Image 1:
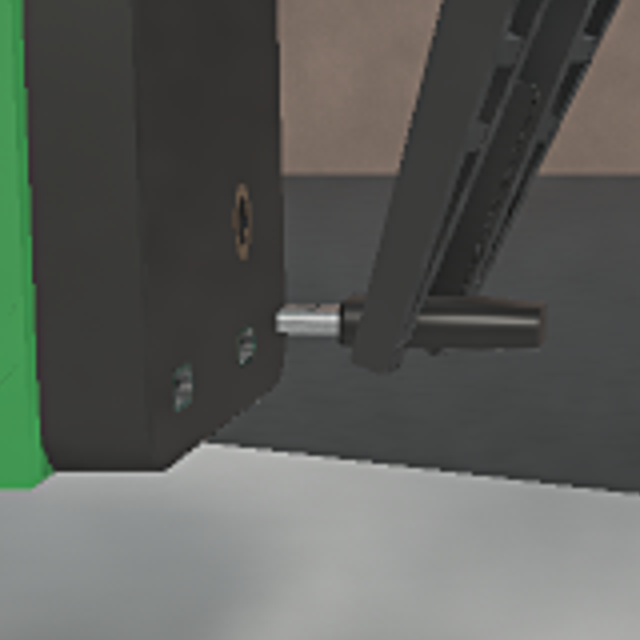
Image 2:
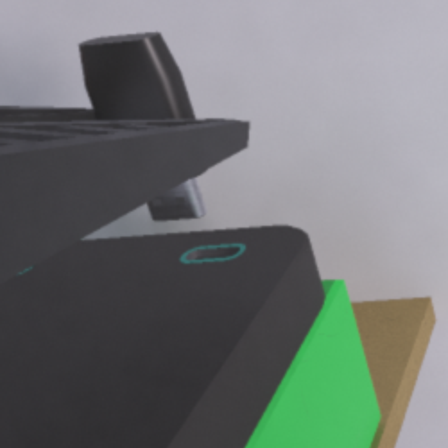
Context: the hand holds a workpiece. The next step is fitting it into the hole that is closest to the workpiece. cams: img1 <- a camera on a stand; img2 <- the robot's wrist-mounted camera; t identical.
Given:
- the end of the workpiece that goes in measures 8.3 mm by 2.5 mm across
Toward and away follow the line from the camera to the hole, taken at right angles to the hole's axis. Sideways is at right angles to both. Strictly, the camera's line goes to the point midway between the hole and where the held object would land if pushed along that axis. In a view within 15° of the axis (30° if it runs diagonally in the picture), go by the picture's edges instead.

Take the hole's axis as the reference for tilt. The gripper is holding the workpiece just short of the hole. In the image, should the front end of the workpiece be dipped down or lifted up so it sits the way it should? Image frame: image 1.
down
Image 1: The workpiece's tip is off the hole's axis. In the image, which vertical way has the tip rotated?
Up
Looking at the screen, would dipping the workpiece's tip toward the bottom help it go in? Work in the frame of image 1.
Yes
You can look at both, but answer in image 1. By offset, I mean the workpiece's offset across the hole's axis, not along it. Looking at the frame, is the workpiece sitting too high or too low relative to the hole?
Too high
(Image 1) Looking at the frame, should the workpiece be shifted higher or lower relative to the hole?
Lower
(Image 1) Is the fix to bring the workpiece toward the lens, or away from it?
Away from the lens, 3.4 mm.
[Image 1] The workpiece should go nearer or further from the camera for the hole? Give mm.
Further, 3.4 mm.
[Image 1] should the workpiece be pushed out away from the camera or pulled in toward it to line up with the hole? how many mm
pushed out away from the camera, 3.4 mm
